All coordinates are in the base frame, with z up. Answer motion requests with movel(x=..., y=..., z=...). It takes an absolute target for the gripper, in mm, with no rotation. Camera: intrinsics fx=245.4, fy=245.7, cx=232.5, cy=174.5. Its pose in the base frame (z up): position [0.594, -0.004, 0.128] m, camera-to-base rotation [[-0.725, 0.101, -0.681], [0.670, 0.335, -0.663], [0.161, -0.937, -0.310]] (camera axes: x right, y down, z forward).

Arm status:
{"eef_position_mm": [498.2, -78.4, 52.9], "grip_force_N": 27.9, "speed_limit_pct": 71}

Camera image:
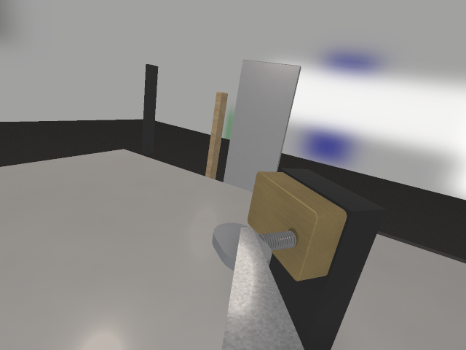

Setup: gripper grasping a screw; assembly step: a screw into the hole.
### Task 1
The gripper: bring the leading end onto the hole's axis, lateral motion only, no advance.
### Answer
movel(x=498.2, y=-78.4, z=54.3)
